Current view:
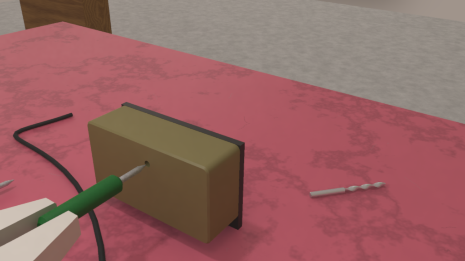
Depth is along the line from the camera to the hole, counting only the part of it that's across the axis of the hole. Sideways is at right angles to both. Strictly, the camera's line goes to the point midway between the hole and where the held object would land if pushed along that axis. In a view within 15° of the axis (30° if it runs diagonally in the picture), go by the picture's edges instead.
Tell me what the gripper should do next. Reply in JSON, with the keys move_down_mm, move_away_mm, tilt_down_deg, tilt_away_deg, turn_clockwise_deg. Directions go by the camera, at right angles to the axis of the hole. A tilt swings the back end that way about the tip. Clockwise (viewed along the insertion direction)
{"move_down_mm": -0.1, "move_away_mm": -0.2, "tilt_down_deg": 0, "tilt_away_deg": 0, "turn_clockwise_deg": 0}
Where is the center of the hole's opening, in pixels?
(147, 163)
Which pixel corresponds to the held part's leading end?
(145, 165)
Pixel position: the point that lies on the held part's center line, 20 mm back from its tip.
(117, 182)
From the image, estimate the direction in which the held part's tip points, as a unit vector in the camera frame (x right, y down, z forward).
[0.56, -0.38, 0.73]
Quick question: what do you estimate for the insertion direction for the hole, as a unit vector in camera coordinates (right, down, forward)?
[0.56, -0.38, 0.73]
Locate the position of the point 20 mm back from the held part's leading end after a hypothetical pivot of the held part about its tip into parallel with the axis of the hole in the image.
(117, 182)
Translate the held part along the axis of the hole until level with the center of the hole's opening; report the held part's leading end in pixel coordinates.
(147, 164)
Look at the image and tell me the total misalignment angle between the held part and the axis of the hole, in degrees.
0
